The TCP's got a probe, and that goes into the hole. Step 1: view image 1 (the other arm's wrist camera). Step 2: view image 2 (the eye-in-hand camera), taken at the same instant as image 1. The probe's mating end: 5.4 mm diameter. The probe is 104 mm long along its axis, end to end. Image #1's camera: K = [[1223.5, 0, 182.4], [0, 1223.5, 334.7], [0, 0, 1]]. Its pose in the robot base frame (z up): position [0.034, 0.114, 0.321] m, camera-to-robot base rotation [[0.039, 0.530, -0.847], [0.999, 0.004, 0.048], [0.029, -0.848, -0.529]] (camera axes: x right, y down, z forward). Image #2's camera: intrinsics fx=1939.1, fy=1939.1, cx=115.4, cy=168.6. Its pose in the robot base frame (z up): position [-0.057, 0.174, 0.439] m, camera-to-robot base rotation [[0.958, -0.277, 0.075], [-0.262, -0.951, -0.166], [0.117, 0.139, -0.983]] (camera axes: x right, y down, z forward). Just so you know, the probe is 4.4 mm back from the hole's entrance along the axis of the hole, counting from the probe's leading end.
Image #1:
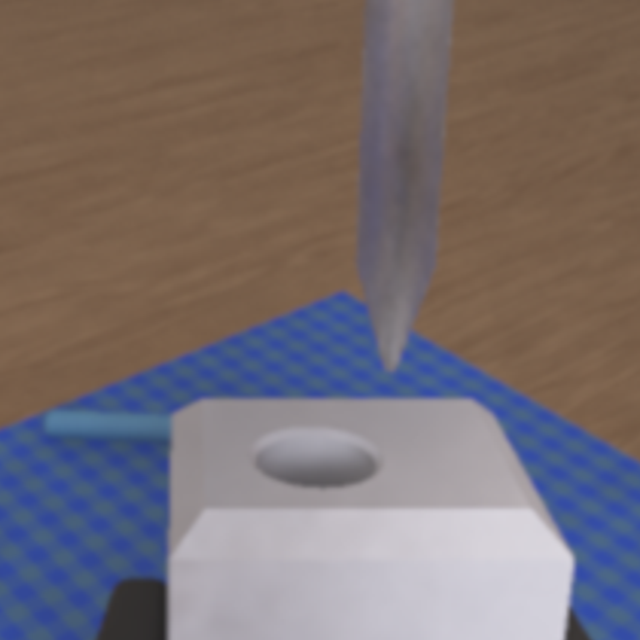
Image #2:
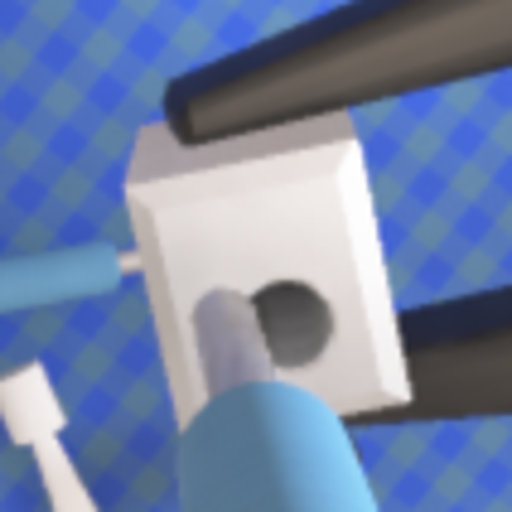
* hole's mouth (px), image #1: (316, 456)
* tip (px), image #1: (389, 368)
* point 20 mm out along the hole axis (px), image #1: (328, 172)
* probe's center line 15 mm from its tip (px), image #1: (400, 168)
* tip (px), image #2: (216, 291)
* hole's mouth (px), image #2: (286, 326)
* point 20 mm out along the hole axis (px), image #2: (292, 398)
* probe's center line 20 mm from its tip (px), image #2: (235, 363)
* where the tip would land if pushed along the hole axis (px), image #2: (216, 278)
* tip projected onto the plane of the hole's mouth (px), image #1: (386, 423)

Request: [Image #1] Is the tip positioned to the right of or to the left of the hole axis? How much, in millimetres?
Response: 4.8 mm right

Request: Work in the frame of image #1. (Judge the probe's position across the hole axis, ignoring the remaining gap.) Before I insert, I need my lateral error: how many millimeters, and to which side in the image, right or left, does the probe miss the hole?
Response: 4.8 mm, right

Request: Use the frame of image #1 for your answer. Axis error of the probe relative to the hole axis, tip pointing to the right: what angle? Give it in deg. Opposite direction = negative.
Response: 1

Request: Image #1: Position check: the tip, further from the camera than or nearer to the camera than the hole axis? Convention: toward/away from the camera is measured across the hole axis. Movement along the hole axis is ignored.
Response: further

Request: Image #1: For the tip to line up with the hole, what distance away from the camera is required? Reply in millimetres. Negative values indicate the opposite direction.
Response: -6.1

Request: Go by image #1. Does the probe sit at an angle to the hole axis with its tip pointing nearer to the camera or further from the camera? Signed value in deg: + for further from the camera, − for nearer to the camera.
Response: 5

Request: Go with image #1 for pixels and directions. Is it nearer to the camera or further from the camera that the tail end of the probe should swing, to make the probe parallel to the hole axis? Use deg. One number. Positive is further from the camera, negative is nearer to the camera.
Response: 5

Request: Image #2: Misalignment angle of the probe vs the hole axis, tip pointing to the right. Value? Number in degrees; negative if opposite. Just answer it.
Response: -5
